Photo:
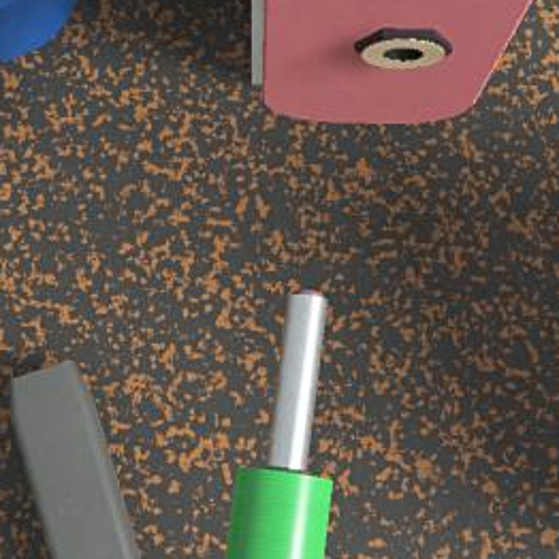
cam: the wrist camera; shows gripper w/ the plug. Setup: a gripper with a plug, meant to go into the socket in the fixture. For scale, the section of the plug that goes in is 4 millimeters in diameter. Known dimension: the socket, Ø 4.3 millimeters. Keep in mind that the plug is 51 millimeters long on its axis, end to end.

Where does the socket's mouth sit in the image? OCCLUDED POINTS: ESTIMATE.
(403,54)
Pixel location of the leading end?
(308,293)
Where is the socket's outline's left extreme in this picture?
(382,54)
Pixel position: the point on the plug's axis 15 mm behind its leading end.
(288,443)
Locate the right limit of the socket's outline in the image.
(423,54)
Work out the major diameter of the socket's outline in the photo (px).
41
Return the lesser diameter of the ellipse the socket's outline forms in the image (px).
14
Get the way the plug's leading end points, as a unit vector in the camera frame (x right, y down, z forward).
[0.14, -0.96, 0.25]
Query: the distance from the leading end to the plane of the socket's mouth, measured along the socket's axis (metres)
0.0260
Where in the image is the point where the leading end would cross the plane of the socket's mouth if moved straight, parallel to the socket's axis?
(312,45)
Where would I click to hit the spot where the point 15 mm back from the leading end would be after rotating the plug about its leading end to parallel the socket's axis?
(305,445)
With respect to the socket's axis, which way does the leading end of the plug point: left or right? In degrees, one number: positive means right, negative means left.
+6.1
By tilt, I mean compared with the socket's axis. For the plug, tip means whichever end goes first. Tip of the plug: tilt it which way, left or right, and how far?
6.1° to the left
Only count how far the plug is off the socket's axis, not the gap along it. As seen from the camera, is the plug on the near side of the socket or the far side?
near
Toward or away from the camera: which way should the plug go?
Away from the camera
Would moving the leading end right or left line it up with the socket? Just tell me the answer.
right
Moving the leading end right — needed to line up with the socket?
yes
